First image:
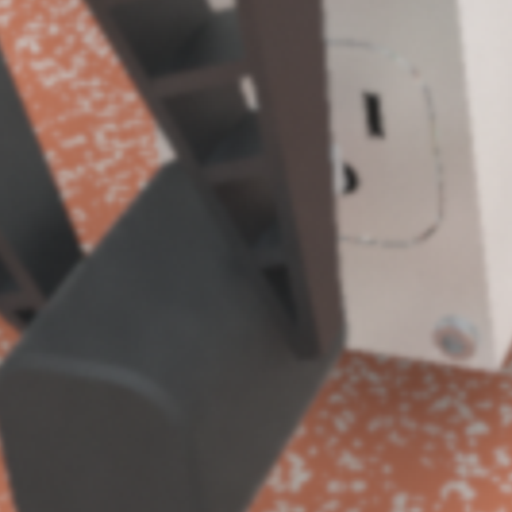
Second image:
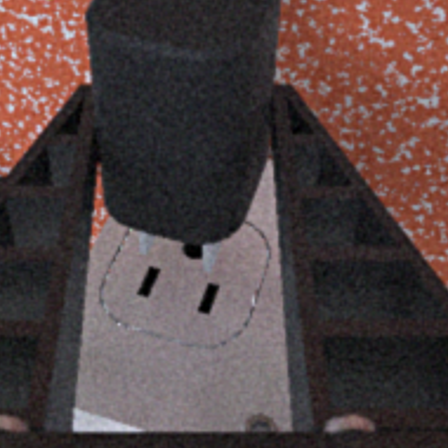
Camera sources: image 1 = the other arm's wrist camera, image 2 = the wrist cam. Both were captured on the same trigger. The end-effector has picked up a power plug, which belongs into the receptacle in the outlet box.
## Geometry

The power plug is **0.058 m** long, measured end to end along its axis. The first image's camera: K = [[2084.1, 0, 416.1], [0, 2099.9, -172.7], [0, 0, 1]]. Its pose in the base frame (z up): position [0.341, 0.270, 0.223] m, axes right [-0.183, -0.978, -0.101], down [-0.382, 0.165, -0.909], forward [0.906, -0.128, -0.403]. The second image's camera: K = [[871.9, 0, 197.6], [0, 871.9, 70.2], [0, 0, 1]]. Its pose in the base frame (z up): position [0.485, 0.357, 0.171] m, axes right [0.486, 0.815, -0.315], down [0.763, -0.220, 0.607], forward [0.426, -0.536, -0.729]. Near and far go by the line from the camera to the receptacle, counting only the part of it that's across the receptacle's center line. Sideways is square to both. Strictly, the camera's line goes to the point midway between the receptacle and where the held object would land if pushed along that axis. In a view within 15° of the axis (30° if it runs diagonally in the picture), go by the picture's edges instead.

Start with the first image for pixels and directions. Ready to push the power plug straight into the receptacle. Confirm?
Yes. It's lined up and straight, so push it straight in.
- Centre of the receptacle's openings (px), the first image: (335, 142)
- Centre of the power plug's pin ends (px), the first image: (299, 191)
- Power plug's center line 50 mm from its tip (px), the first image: (128, 435)
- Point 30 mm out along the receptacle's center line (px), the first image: (247, 268)
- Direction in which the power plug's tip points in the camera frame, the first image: [0.35, -0.41, 0.84]
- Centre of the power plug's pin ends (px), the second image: (188, 231)
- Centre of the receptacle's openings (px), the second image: (186, 270)
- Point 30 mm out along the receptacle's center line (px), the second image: (186, 168)
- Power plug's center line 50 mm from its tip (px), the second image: (187, 26)
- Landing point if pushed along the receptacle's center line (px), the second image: (189, 269)
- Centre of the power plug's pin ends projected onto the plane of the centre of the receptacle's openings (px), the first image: (333, 142)
